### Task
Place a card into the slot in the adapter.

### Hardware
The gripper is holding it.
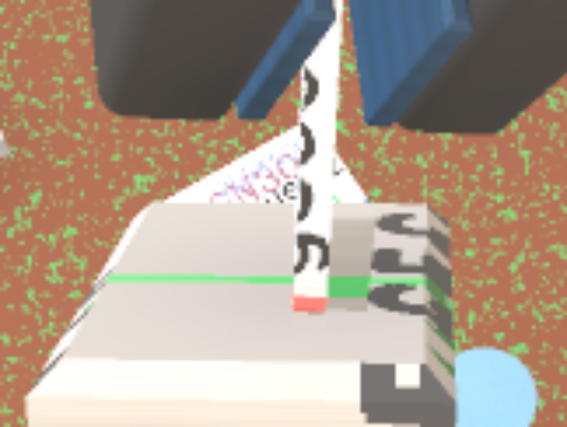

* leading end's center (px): (308, 265)
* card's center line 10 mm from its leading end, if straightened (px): (308, 121)
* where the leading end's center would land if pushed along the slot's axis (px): (308, 275)

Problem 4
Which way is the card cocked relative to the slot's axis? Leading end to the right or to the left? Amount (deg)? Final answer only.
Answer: 3° left

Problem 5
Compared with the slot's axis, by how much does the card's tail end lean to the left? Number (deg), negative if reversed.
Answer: -3
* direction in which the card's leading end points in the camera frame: [-0.05, 0.95, 0.31]
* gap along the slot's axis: 0.7 mm
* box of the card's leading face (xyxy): [292, 223, 325, 314]
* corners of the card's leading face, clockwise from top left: (294, 223), (322, 225), (325, 314), (292, 312)
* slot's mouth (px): (343, 260)
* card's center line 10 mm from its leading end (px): (316, 121)

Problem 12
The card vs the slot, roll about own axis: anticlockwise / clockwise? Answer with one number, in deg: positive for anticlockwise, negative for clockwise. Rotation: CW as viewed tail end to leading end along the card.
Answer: 3

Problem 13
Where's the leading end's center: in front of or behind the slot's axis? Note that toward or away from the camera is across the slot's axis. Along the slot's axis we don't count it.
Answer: in front

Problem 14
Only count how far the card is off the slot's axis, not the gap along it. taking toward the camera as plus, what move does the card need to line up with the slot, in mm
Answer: -4.1 mm
